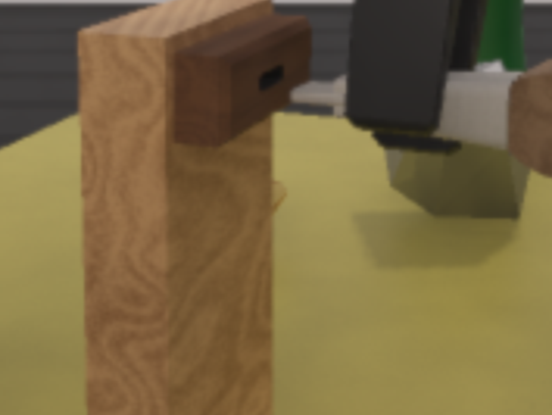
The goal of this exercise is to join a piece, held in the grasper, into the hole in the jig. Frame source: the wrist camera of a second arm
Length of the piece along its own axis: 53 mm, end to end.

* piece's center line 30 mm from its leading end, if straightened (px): [489, 107]
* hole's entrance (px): [271, 77]
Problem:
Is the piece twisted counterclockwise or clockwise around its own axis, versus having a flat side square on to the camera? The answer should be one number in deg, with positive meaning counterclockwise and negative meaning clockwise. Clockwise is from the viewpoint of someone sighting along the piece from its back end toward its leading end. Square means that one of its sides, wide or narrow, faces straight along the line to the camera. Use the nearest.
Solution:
11.2
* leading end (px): [301, 91]
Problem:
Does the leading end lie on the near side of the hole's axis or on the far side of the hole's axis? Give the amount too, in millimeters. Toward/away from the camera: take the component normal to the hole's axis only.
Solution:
far side, 4.5 mm
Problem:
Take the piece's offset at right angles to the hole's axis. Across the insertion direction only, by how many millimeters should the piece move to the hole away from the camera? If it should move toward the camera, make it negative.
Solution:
-4.5 mm
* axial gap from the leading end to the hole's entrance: 3.6 mm
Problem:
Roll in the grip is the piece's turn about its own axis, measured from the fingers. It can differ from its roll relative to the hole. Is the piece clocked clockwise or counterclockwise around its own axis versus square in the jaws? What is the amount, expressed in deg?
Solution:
counterclockwise, 22.8°
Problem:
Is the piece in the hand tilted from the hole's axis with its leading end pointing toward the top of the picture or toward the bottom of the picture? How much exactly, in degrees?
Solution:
0.0°
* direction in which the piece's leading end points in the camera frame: [-0.92, -0.06, 0.38]
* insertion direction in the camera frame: [-0.92, -0.06, 0.38]
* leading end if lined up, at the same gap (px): [293, 79]
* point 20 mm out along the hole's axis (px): [394, 88]
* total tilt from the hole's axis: 0.0°
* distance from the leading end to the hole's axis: 4.8 mm
